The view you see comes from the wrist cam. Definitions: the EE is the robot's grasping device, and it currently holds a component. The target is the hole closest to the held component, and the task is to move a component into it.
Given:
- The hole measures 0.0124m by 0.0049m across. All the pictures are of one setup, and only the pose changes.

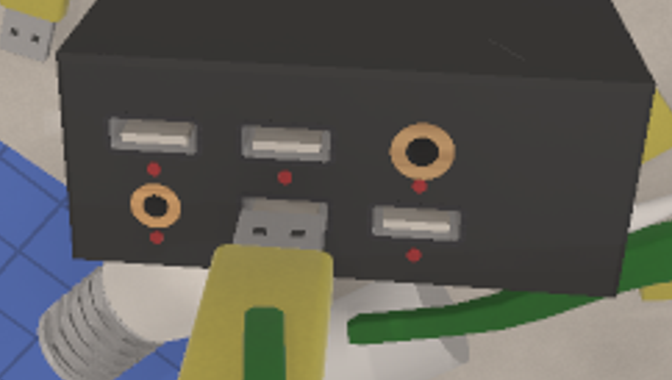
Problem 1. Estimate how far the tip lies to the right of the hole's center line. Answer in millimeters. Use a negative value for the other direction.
0.0
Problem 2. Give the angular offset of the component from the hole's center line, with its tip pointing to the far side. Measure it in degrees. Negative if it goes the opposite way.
0
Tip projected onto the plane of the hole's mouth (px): [284, 214]
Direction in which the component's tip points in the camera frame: [0.11, -0.44, 0.89]

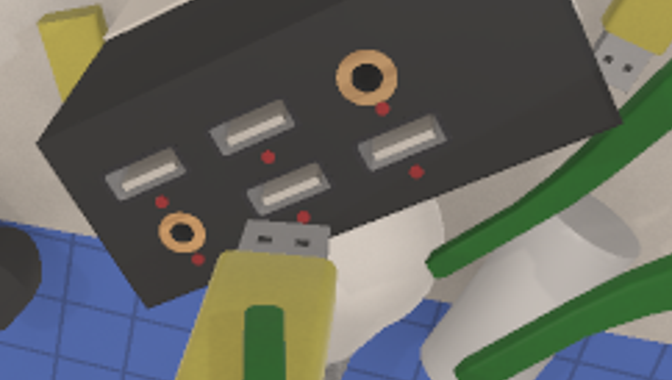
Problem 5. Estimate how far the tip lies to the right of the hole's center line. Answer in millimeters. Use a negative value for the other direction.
1.3
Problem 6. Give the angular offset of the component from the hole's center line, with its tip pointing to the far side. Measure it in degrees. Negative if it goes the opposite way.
3
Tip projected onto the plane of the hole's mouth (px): [295, 194]
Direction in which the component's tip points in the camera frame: [0.14, -0.39, 0.91]

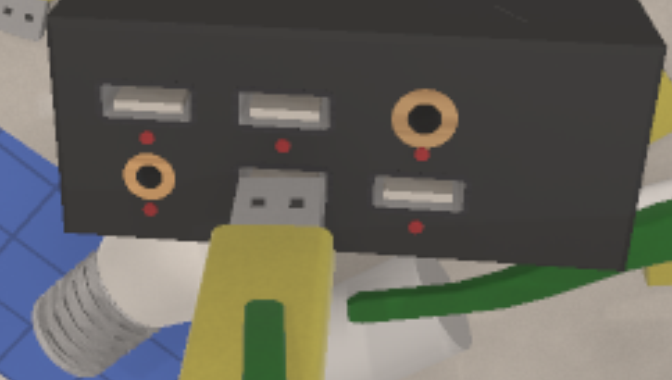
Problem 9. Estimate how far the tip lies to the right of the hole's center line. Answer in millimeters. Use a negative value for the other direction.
0.2
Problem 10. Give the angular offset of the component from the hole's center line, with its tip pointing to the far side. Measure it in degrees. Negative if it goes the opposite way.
-10
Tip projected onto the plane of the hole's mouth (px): [283, 185]
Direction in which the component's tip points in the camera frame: [0.11, -0.59, 0.80]

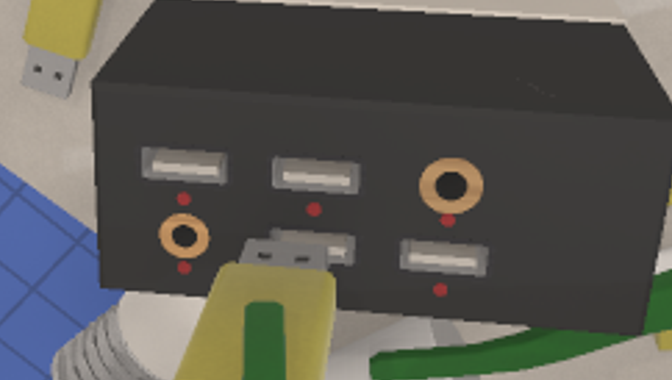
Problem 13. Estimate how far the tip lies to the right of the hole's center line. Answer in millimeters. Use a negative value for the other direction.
-3.3
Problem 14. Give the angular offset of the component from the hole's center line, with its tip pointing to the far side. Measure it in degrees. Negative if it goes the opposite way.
5
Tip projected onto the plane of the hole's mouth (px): [289, 246]
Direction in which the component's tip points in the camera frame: [0.14, -0.30, 0.94]
